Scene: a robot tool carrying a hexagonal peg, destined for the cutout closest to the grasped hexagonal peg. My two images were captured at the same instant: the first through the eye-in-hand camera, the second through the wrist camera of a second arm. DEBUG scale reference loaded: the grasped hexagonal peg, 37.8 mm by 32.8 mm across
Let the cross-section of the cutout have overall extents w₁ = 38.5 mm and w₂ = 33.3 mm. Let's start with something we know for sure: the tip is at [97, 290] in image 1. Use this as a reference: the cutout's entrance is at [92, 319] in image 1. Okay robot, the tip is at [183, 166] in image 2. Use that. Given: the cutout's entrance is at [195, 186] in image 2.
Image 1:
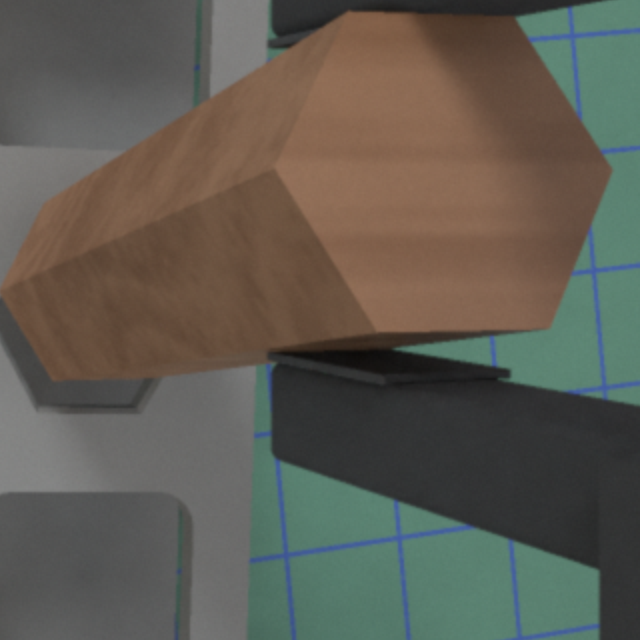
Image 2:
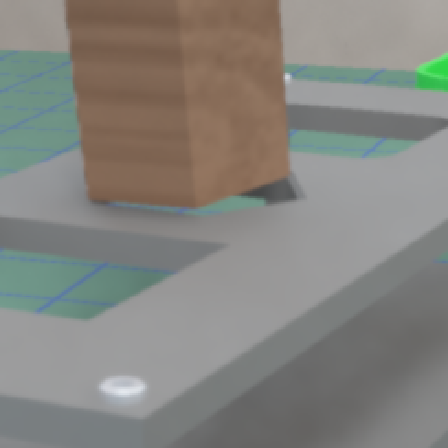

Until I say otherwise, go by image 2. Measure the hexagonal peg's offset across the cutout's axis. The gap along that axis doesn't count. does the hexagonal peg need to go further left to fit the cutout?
no
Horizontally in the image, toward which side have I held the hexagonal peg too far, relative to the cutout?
The left.
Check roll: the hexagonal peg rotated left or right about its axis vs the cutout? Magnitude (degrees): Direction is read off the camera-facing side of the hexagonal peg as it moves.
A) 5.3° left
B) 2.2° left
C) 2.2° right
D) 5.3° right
C
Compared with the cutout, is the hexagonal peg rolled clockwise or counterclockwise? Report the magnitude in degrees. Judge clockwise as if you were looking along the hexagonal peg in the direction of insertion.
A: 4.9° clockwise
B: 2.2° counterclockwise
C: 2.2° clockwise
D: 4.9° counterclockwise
B
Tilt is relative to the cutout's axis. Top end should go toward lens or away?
away
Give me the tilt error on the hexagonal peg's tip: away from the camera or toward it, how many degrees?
Away from the camera, 8.6°
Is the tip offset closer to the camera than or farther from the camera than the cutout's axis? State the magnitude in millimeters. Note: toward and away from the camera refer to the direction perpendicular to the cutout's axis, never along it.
6 mm closer
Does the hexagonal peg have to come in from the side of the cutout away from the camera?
No
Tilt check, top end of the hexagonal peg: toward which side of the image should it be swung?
Right
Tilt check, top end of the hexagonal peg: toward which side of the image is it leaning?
Left
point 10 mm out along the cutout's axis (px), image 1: [109, 324]
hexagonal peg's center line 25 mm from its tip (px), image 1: [144, 273]
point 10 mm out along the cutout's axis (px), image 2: [195, 127]
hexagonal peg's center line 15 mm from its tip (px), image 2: [175, 79]
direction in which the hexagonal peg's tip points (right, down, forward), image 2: [0.09, 0.87, 0.49]
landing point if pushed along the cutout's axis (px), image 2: [183, 194]
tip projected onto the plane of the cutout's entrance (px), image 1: [90, 288]
